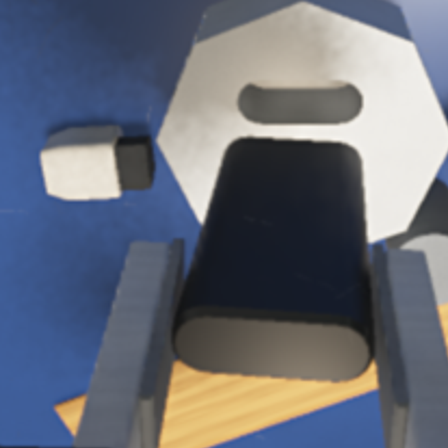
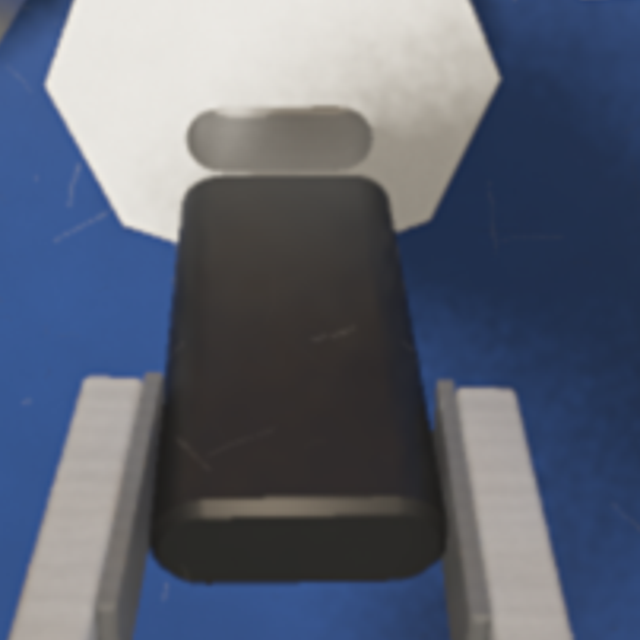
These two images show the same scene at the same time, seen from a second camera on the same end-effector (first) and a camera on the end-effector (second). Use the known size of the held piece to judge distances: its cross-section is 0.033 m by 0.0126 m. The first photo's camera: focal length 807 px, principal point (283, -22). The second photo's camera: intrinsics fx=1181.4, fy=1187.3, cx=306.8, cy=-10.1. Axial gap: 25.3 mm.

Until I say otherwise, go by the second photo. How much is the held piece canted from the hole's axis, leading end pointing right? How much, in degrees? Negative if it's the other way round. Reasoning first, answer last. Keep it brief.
Leading end at (285, 204)
50 mm back along its center line: (296, 450)
If it were straight, that would be at (278, 428)
The difference has a component of 18.5 px right
At about 8.44 px/mm, that's 18.5 / 8.44 = 2.2 mm
Its rear end leans asin(2.2 / 50) = 3° that way, so its leading end points left
So: -3
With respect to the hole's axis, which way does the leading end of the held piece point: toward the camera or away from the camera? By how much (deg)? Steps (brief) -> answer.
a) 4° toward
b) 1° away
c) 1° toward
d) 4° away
If it were straight, the held piece would be seen about 31° from end-on
It's seen about 35° from end-on
Its rear end leans 35 - 31 = 4° away from the camera, so its leading end points toward the camera
So: a
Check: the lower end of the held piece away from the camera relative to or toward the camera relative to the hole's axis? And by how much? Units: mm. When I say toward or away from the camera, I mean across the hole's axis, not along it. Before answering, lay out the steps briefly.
The second photo: leading end at (285, 204), hole at (279, 139)
The first photo: leading end at (293, 160), hole at (300, 102)
Let g be the gap along the axis, d the offset away from the second photo's camera, and s the offset to the right in the second photo
s ≈ 1.5 mm
In the second photo it looks 10.0 mm out along the axis: 0.47 g + 0.88 d - 0.01 s = 10.0
In the first photo it looks 13.4 mm out along the axis: 0.46 g - 0.89 d - 0.03 s = 13.4
Solving: g = 25.2 mm, d = -2.1 mm
So: toward, 2.1 mm
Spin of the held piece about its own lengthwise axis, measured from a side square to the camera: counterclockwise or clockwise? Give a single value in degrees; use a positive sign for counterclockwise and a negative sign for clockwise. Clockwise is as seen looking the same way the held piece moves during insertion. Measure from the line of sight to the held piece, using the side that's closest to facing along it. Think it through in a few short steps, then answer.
Across its leading end, its midline runs from (189, 204) to (381, 204)
Square to the camera, that would run from (189, 209) to (381, 199)
So it's rolled about 3° clockwise
So: -3
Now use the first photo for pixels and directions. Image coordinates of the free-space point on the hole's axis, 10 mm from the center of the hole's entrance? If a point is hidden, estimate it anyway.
(300, 121)
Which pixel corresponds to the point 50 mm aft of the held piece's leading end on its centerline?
(277, 294)
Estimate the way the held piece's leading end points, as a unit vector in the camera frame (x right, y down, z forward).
[0.07, -0.25, 0.97]
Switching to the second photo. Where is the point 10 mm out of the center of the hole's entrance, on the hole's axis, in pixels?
(277, 167)
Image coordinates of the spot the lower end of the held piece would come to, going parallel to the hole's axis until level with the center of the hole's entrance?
(287, 129)
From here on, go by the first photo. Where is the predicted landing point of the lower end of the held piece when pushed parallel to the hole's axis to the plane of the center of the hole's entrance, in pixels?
(294, 109)
